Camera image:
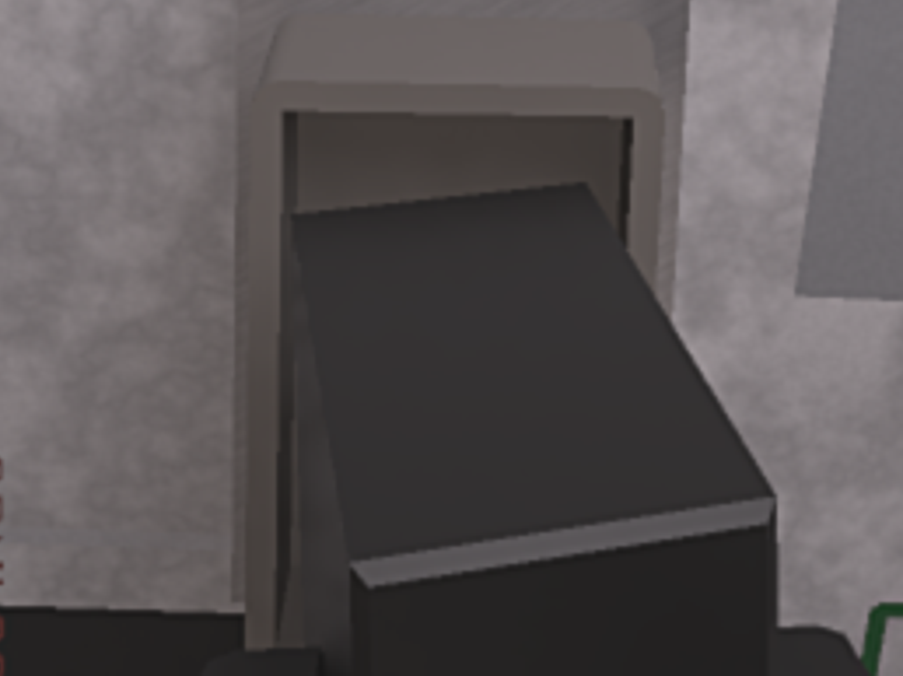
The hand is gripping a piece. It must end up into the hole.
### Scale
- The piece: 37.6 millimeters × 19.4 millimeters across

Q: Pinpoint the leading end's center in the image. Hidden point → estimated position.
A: [446, 469]
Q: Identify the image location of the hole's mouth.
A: [450, 393]
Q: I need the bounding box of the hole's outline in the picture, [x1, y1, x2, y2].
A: [274, 110, 634, 658]
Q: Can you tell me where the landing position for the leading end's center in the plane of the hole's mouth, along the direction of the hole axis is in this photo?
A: [450, 390]
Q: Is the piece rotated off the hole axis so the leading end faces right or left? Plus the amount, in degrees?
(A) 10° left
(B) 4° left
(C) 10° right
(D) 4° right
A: A
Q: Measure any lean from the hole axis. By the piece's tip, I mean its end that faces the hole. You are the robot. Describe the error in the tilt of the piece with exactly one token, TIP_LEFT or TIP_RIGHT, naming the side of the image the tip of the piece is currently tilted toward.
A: TIP_LEFT
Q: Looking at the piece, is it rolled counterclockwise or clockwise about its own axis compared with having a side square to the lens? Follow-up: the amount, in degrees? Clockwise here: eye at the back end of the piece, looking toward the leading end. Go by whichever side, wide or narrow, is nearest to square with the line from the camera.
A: 14° clockwise
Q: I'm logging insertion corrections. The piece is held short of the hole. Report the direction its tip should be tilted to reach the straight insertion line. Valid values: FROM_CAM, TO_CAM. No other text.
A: TO_CAM
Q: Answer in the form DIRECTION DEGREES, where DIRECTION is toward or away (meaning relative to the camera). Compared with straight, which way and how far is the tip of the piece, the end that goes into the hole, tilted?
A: away 7
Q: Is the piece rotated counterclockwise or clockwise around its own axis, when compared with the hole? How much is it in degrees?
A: 3° counterclockwise
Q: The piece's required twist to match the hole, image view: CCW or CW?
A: CW
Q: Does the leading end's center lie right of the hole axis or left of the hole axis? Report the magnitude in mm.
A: 0.0 mm
